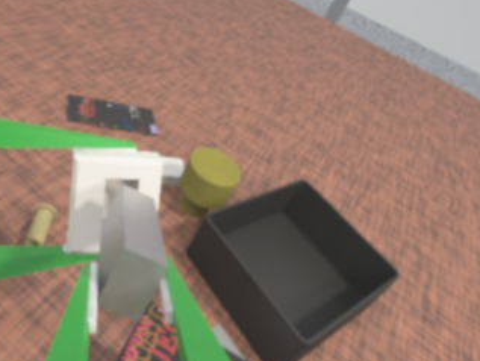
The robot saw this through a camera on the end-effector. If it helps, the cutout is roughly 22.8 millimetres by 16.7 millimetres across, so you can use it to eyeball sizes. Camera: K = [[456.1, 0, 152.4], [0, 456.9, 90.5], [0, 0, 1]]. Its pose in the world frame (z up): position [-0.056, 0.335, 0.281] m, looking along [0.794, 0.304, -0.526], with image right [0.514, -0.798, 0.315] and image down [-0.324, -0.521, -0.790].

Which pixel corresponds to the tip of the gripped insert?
(127, 212)
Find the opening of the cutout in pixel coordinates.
(120, 201)
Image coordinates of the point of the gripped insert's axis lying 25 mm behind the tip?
(129, 237)
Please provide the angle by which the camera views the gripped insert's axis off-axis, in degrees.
24
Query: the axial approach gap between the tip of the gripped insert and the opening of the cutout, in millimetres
13.1
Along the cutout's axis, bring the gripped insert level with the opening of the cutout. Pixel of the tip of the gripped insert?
(125, 202)
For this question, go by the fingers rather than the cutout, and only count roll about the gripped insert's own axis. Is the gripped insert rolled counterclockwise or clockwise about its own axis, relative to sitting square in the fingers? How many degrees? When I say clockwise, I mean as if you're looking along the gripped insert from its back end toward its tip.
31° clockwise
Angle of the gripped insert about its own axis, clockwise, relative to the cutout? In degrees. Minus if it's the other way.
22
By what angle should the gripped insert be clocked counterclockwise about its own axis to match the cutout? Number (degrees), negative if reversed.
22
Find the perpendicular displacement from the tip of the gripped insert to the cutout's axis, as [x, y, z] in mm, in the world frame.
[-1.2, 1.8, 0.0]
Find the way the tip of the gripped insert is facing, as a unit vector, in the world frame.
[0.79, 0.44, -0.42]
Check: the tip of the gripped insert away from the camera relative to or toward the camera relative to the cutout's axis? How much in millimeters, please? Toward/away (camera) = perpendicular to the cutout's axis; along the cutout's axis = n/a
1.1 mm away
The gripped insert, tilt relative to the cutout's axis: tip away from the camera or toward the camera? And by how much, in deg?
1° toward
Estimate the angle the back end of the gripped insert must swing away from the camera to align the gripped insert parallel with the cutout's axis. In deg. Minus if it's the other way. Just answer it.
-1
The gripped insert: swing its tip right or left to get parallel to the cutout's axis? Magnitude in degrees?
6° left
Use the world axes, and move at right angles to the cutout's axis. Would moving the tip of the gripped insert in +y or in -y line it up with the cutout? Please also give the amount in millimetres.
1.8 mm +y
